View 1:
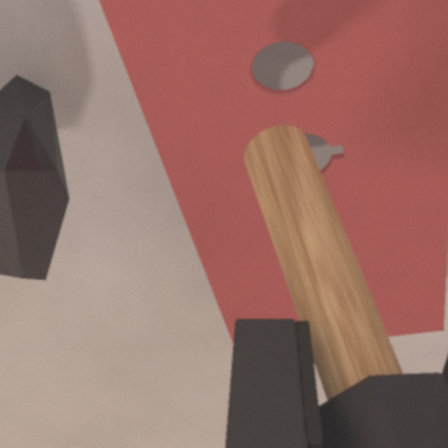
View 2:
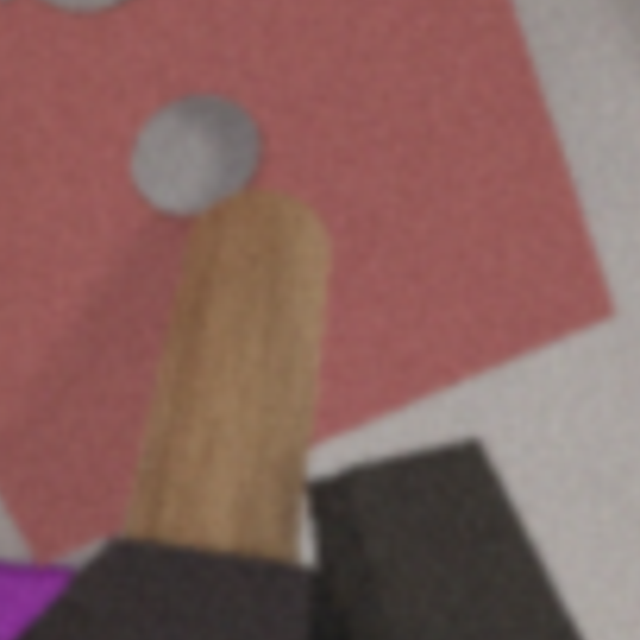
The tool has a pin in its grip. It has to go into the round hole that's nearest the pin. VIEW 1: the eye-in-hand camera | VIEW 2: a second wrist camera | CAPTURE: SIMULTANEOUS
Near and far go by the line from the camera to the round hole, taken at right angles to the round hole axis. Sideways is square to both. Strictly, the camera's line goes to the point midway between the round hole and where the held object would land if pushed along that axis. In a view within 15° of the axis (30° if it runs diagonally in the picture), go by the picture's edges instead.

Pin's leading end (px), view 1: (275, 151)
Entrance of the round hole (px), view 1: (282, 69)
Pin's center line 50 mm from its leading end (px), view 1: (367, 393)
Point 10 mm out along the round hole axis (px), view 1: (284, 106)
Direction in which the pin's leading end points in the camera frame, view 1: [-0.22, -0.84, 0.49]
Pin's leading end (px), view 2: (256, 254)
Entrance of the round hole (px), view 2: (197, 159)
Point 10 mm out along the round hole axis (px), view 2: (212, 202)
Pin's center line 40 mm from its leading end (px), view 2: (209, 546)
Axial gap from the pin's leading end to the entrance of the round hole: 22 mm
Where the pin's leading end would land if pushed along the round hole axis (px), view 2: (218, 155)
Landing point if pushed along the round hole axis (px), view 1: (272, 69)
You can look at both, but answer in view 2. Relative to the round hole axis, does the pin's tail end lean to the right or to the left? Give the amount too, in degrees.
Left, 13°
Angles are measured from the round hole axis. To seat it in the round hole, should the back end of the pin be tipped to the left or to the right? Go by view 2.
right
